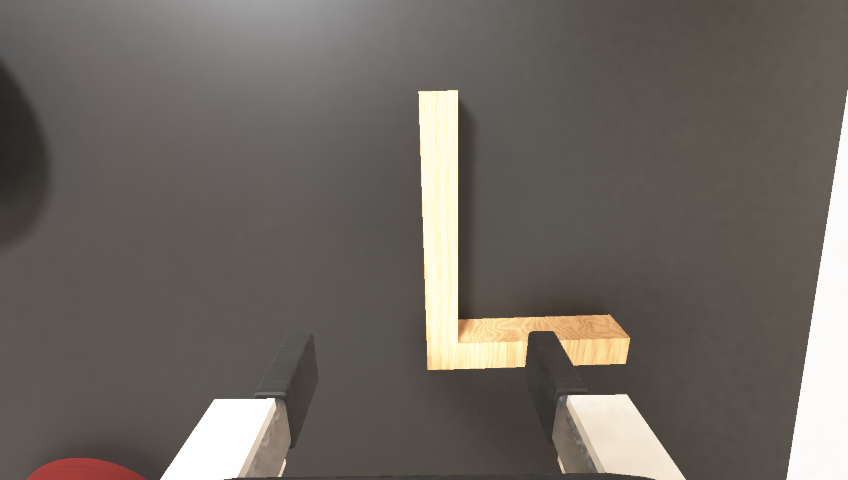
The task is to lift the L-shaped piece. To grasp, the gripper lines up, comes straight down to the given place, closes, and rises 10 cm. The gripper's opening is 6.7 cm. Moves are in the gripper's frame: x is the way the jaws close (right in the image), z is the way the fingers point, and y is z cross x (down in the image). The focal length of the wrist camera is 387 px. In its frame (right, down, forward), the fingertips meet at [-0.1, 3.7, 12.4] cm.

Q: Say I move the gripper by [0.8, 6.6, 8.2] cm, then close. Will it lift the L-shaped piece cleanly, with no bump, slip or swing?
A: No.
